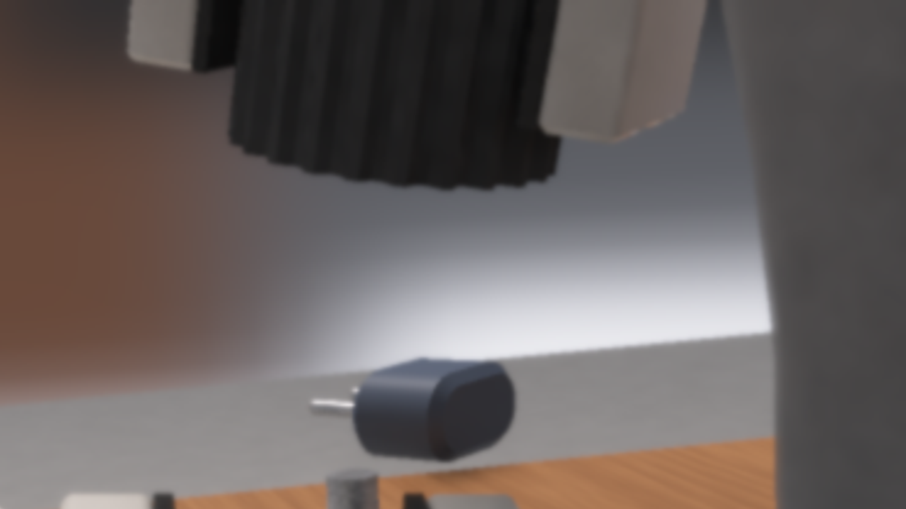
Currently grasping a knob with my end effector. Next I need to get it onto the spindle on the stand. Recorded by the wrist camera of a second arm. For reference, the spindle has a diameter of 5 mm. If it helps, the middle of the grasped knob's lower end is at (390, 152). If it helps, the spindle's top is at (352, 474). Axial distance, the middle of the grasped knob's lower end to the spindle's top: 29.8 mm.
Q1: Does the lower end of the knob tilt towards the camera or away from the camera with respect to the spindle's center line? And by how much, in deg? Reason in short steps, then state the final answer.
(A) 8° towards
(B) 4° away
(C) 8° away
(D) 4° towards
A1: If it were straight, the knob would be seen about 87° from end-on
It's seen about 79° from end-on
Its rear end leans 87 - 79 = 8° towards the camera, so its lower end points away from the camera
Answer: C
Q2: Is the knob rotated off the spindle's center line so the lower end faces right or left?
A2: left
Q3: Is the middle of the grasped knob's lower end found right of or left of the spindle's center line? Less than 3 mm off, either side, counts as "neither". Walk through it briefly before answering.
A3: Lower end at (390, 152), spindle at (352, 474)
Gap along the axis ≈ 29.8 mm
Pushed straight on, it lands at (397, 457)
Its miss has a component of 46.2 px right
Scale that way ≈ 10.25 px/mm
Offset = 46.2 / 10.25 = 4.5 mm
Answer: right
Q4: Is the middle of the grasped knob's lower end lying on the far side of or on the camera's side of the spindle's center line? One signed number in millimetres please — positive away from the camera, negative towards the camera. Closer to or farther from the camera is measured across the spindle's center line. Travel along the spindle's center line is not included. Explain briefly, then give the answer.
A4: Lower end at (390, 152), spindle at (352, 474)
Gap along the axis ≈ 29.8 mm
Pushed straight on, it lands at (397, 457)
Its miss has a component of 15.0 px away from the camera
Scale that way ≈ 2.07 px/mm
Offset = 15.0 / 2.07 = 7.2 mm
Answer: 7.2
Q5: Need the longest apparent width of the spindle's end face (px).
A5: 52
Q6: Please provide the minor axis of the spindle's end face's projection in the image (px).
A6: 11
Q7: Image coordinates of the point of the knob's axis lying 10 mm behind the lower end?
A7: (405, 45)
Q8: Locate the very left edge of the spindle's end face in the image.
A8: (325, 475)
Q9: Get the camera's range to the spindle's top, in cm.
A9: 19.5 cm
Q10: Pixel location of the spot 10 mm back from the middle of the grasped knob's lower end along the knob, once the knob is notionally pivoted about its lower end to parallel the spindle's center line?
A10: (387, 44)
